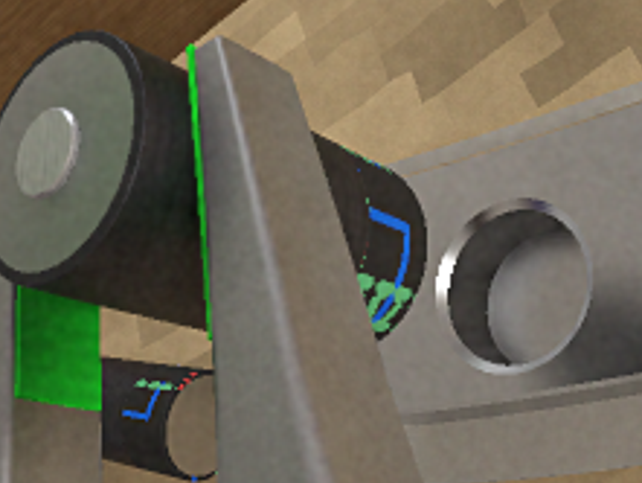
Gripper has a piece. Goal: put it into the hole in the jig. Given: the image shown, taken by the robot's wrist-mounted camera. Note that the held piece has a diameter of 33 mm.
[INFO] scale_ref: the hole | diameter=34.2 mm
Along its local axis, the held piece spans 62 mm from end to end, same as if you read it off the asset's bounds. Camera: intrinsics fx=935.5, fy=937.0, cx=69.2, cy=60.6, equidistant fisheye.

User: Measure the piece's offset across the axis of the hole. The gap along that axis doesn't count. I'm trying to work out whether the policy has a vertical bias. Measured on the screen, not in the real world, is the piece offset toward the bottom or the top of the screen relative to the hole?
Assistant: Bottom
